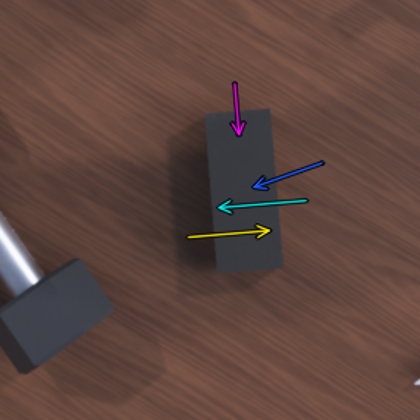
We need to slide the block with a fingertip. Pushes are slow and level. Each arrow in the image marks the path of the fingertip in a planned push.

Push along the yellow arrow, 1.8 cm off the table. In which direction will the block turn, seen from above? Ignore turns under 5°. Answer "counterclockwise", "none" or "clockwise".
counterclockwise
